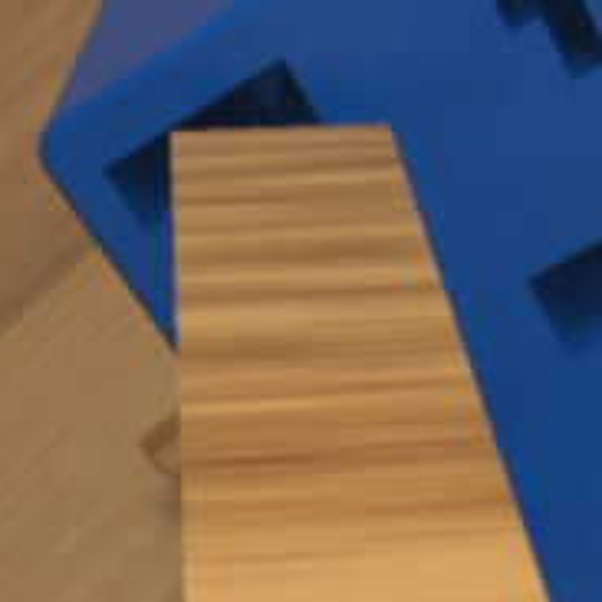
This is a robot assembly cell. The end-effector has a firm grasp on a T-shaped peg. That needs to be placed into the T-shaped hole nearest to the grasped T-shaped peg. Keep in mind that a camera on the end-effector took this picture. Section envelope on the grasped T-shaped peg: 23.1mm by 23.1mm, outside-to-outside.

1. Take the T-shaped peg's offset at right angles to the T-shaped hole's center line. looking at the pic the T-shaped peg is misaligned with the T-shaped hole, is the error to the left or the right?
to the right
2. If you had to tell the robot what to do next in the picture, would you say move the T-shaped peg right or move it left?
I'd say move it left.
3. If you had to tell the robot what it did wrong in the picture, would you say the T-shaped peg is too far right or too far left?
I'd say it's too far right.
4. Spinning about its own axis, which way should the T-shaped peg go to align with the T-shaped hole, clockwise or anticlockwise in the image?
It should go anticlockwise.
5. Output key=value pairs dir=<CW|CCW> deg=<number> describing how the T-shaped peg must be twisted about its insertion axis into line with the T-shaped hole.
dir=CCW deg=30.0
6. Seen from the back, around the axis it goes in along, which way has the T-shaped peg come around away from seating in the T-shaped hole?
Clockwise
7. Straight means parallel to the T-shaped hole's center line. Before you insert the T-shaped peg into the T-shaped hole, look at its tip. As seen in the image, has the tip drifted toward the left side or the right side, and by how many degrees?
The left side, 6.2 degrees
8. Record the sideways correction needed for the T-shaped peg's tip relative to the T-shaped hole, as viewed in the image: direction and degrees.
Right, 6.2°
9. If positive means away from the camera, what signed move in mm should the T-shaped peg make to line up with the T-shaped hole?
+1.2 mm
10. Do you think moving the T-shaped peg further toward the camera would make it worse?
Yes
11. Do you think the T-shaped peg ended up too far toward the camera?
Yes
